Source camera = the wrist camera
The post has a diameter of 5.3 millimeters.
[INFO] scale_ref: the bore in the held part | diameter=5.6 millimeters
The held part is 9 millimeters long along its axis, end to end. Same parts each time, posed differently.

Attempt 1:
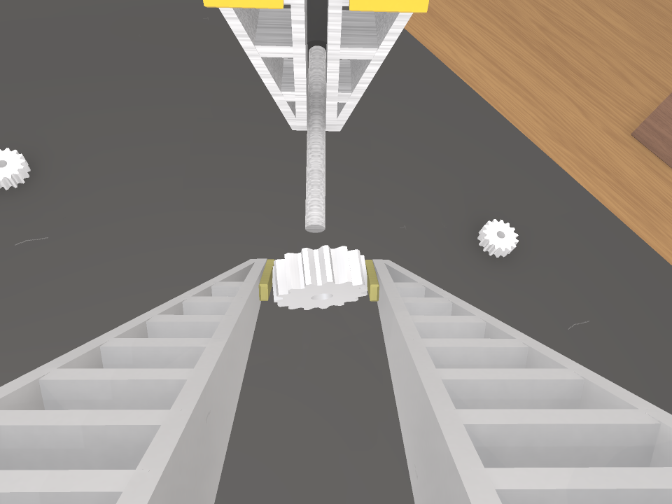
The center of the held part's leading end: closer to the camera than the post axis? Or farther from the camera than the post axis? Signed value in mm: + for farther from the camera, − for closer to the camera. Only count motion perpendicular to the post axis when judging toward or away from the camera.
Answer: 1.3

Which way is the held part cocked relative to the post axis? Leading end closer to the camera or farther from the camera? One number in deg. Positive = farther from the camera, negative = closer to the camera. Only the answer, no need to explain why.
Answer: 0
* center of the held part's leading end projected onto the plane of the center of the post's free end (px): (318, 230)
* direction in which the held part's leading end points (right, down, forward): [-0.12, -0.93, 0.35]

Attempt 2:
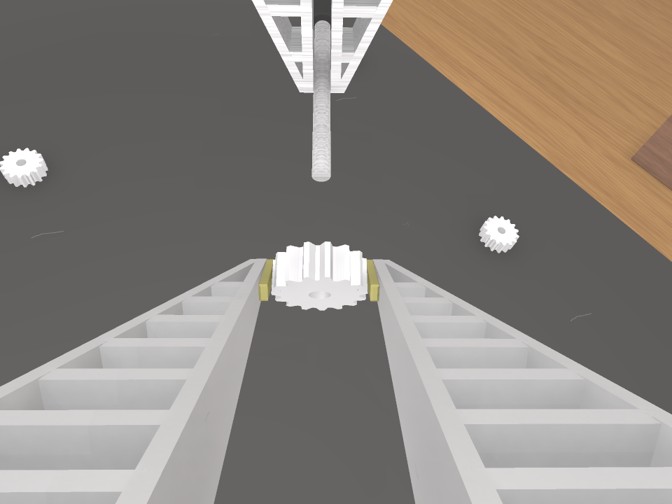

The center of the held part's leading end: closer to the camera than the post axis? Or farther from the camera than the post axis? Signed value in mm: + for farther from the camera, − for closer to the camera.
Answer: 0.0

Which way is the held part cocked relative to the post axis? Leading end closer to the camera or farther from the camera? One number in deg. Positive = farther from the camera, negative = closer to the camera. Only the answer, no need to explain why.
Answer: 0
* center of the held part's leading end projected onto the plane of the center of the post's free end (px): (320, 176)
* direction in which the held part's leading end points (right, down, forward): [0.00, -0.90, 0.43]

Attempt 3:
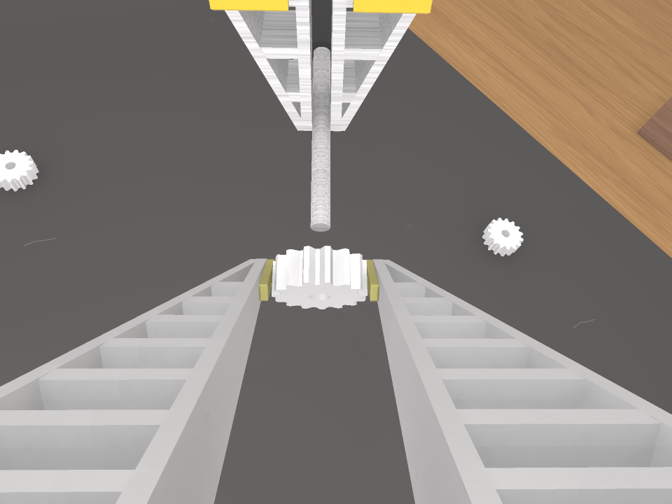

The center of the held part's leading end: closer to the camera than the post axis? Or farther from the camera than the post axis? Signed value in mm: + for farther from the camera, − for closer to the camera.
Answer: 0.0

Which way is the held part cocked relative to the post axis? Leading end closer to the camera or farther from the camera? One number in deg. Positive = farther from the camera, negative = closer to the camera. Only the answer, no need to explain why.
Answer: 0
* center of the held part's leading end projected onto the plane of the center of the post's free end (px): (320, 227)
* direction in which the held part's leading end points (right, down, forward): [0.00, -0.93, 0.37]

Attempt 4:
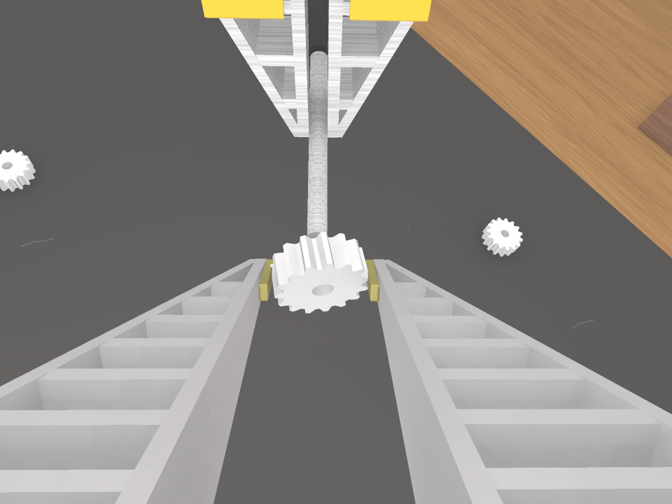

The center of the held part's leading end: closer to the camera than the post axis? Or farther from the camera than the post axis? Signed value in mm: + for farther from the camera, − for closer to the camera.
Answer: 0.1

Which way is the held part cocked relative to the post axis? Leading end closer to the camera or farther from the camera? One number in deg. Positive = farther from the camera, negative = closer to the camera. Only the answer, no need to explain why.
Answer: 13
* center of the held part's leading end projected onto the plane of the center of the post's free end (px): (317, 236)
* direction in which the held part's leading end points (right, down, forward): [-0.19, -0.82, 0.54]

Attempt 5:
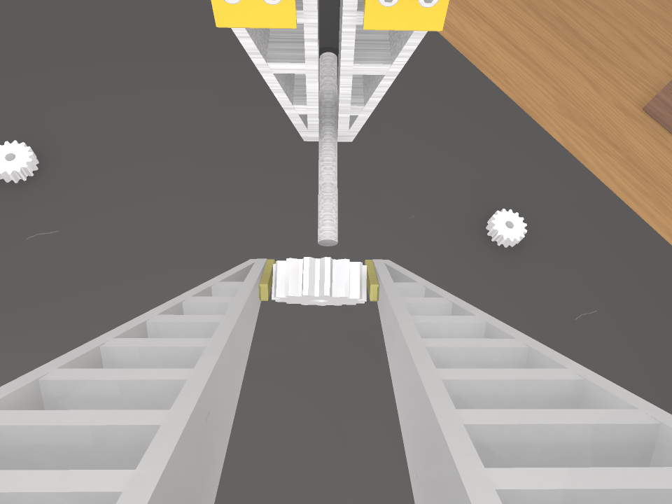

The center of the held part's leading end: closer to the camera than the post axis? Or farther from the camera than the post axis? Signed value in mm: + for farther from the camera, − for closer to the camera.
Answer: -0.8

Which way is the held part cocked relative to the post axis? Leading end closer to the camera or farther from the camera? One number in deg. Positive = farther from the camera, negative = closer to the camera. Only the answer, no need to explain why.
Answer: -7
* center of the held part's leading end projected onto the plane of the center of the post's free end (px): (320, 241)
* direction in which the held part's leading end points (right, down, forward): [0.02, -0.98, 0.21]

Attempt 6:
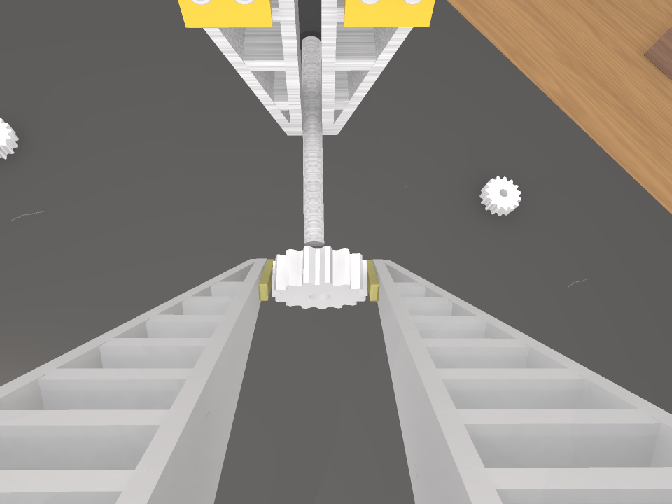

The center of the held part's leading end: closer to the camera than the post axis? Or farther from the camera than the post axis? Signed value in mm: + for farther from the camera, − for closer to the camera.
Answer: 1.3

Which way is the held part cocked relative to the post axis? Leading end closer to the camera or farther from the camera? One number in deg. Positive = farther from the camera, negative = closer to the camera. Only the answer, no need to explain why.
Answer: 8
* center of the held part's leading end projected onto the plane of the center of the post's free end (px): (319, 245)
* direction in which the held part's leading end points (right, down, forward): [0.00, -0.93, 0.37]

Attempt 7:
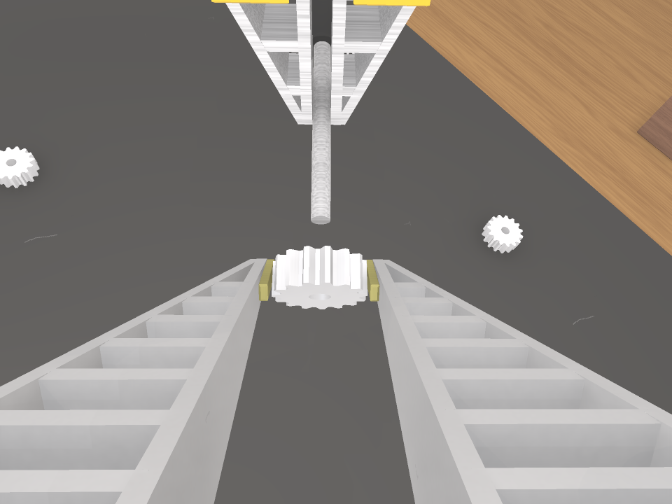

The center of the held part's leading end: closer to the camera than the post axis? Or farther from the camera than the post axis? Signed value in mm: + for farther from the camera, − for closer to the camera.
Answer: 0.1

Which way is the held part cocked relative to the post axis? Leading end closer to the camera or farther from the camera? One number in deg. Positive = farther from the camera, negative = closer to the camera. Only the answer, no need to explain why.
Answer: 0
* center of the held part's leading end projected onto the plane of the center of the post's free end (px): (320, 220)
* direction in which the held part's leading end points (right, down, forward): [0.00, -0.93, 0.37]

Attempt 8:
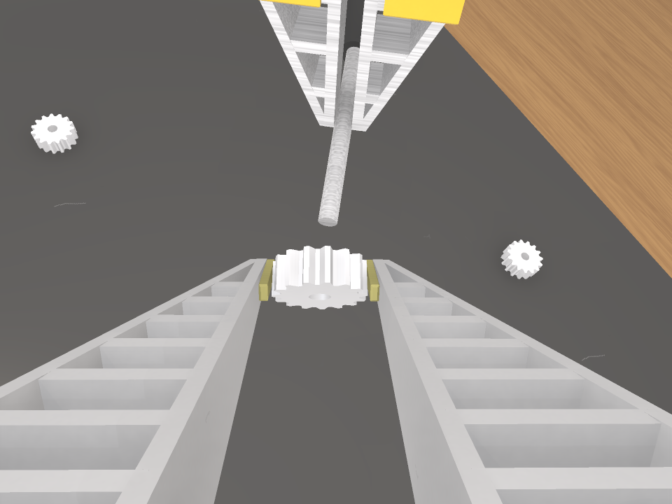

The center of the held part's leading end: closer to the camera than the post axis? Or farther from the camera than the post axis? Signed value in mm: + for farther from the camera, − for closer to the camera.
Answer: -1.7
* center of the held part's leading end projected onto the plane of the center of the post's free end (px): (327, 219)
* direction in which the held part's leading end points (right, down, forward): [0.00, -0.93, 0.37]
